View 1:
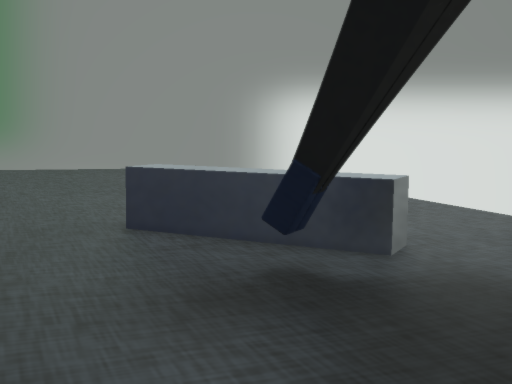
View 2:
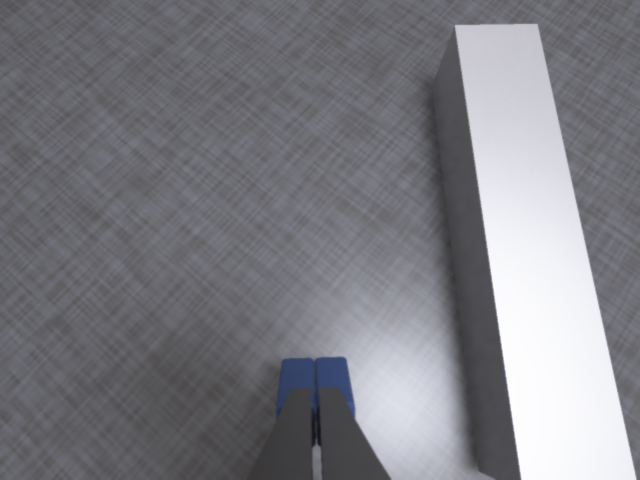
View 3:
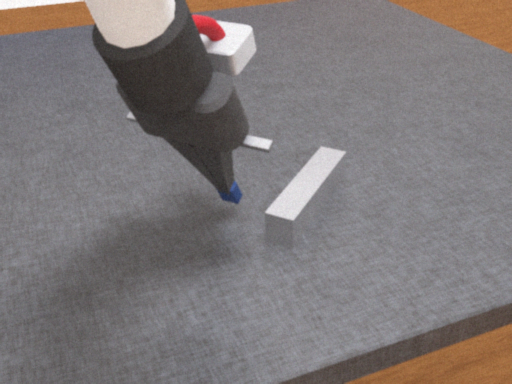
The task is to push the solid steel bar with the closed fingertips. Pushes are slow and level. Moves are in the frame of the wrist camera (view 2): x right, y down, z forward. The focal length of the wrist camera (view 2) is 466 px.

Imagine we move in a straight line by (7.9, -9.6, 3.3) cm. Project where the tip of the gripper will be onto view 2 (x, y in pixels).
(539, 75)

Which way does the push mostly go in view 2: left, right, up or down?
up

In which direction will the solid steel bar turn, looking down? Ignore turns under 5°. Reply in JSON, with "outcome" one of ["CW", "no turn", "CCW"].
{"outcome": "CW"}
